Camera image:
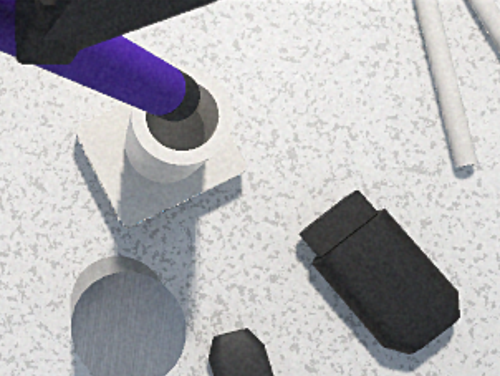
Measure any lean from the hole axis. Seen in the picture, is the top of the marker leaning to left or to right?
left
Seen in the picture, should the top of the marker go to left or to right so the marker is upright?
right
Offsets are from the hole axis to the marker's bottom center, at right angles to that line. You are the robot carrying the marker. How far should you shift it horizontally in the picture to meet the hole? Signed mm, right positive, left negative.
+4.0 mm
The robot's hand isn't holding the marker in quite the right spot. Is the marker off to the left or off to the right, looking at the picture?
It's off to the left.
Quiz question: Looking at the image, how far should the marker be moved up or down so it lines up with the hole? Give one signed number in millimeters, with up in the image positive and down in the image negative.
+0.8 mm
